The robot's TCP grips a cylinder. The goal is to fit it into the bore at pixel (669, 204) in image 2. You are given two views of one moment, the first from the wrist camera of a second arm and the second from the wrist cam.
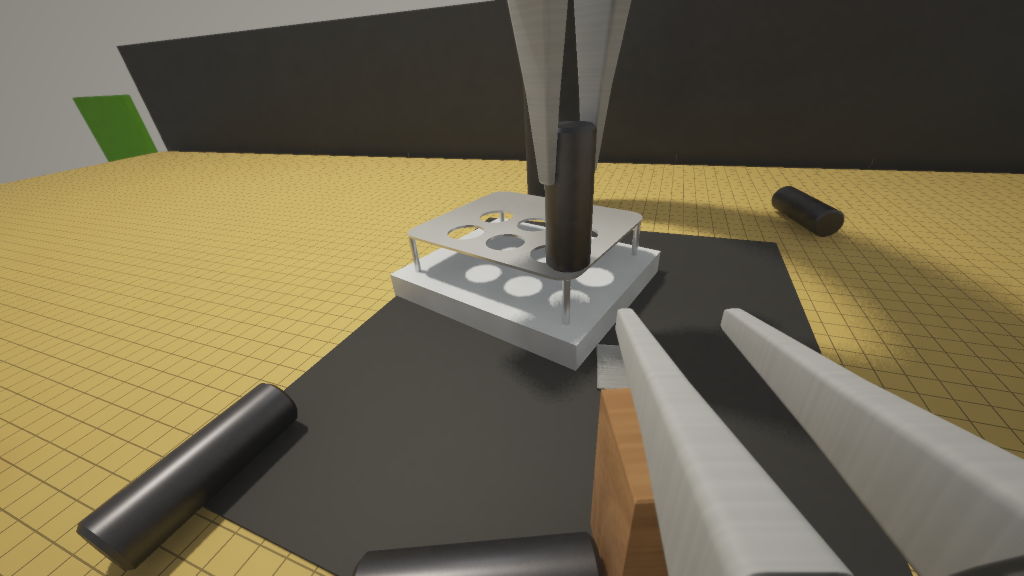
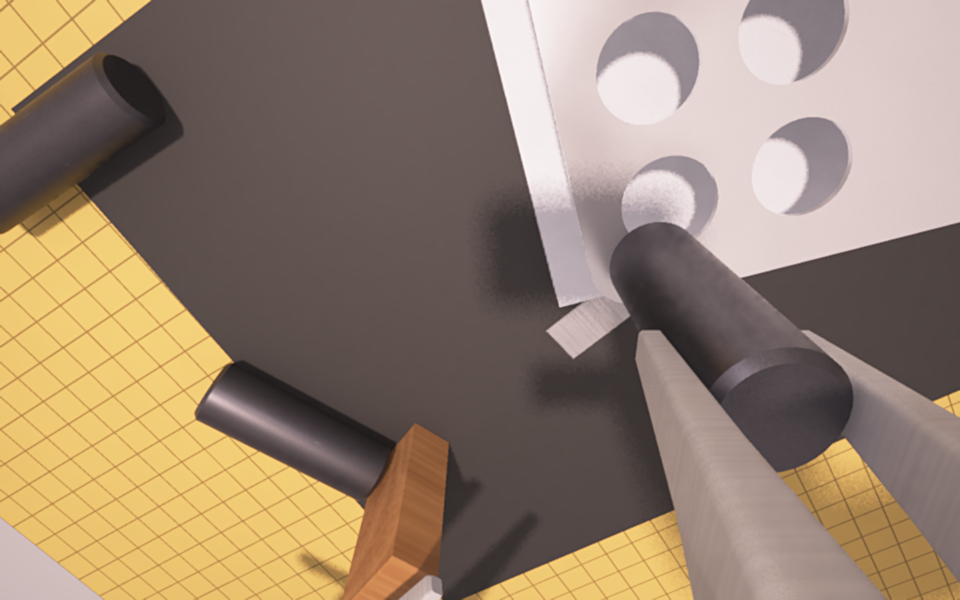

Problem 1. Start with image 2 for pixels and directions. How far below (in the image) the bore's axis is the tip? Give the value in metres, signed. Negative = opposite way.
0.019
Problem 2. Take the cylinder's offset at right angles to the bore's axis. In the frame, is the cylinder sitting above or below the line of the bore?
Below
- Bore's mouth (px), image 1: [551, 253]
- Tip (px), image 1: [567, 263]
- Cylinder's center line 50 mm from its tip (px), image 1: [569, 184]
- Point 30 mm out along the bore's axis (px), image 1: [550, 210]
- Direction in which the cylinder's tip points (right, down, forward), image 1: [0.06, 0.86, 0.51]
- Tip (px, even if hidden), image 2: [652, 263]
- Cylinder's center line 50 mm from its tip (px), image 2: [713, 337]
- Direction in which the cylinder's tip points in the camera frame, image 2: [0.00, -0.40, 0.92]
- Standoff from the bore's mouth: 0.000 m
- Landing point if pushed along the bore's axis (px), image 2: [652, 263]
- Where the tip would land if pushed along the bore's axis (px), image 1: [567, 263]
